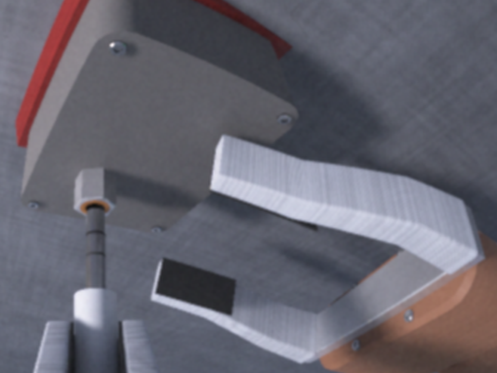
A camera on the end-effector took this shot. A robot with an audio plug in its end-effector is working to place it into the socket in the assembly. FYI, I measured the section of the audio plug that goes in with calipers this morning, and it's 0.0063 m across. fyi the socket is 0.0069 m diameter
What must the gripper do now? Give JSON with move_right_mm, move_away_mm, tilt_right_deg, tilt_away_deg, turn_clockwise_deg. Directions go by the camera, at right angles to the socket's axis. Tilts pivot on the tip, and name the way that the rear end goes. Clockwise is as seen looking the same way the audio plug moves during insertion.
{"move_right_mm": -0.3, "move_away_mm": 0.0, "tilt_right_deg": 0, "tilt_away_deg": 0, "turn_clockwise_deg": 0}

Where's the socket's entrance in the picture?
x=95, y=208

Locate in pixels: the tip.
x=95, y=210

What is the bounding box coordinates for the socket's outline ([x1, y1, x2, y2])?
[84, 202, 105, 213]

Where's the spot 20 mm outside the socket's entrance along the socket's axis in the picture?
x=94, y=262

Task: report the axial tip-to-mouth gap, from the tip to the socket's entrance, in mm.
1.1

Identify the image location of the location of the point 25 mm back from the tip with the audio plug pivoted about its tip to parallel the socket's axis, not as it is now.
x=95, y=280
